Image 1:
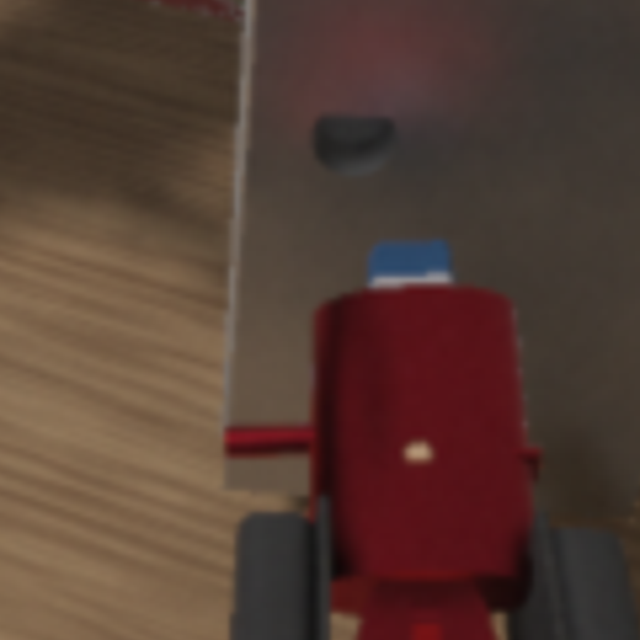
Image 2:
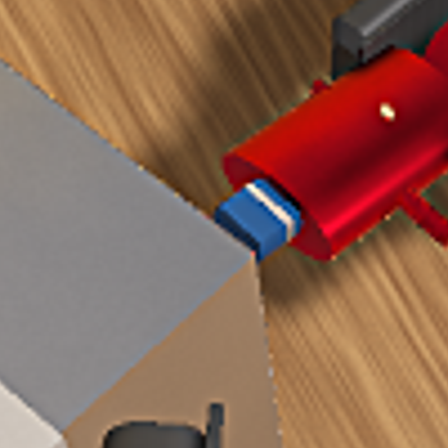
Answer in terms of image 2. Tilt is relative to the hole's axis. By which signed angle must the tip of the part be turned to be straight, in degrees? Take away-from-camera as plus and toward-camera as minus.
+12°
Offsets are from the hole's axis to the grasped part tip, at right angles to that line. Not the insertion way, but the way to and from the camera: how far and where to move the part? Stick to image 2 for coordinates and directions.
9 mm closer to the camera
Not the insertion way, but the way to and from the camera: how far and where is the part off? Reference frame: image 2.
9 mm too far from the camera
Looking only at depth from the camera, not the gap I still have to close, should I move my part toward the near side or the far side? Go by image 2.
Toward the near side.
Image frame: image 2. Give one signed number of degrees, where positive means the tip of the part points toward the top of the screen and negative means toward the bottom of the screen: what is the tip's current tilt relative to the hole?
5
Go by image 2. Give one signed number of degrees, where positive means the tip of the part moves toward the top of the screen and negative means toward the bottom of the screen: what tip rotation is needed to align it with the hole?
-5
